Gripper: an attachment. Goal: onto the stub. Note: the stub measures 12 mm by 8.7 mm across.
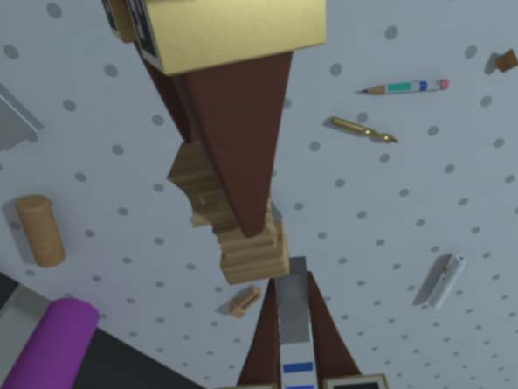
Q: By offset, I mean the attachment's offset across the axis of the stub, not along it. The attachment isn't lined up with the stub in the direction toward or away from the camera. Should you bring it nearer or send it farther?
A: Nearer
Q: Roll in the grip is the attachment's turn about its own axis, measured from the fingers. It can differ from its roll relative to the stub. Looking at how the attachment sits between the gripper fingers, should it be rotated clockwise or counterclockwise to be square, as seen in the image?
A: Counterclockwise
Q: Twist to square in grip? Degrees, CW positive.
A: -29°
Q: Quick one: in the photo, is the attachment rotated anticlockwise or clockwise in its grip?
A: It's rotated clockwise in its grip.
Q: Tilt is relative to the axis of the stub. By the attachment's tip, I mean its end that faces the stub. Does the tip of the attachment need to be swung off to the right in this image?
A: No.
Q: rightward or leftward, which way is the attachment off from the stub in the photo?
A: leftward
